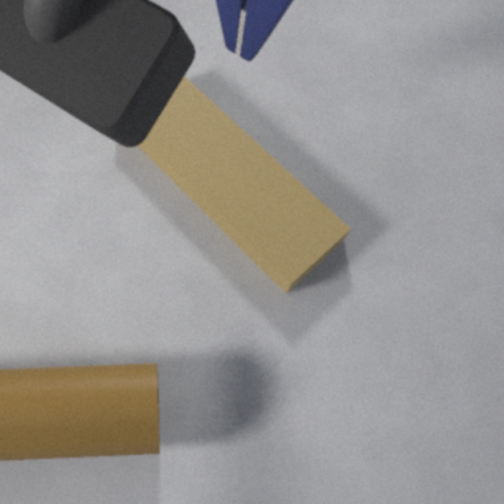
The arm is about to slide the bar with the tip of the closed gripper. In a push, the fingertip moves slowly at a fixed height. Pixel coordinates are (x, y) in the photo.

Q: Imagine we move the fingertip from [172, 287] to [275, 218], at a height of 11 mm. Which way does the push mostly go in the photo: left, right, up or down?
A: right

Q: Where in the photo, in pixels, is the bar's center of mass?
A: [227, 174]

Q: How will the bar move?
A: It slides, and turns counterclockwise by about 20° (seen from above).
